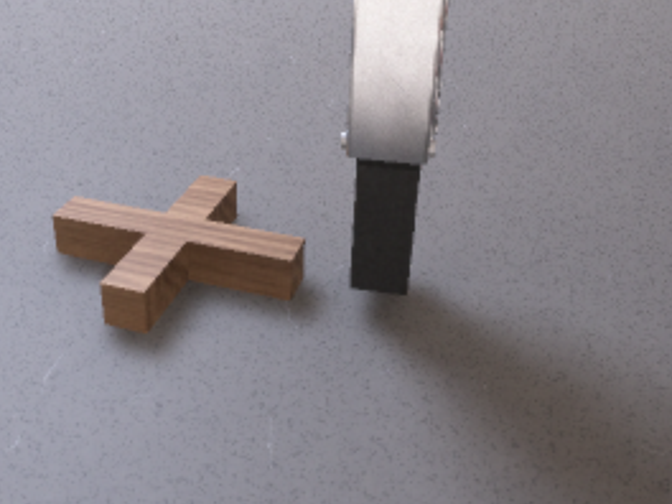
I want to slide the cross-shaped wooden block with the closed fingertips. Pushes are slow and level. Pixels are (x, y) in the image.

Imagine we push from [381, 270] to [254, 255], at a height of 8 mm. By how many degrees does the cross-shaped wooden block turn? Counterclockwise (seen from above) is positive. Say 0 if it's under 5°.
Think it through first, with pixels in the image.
In the image, it goes mostly left.
The center of mass is at [176, 245].
The push's line passes through the center of mass.
Pushing left, through the center of mass, slides it with almost no turn.
Answer: 0
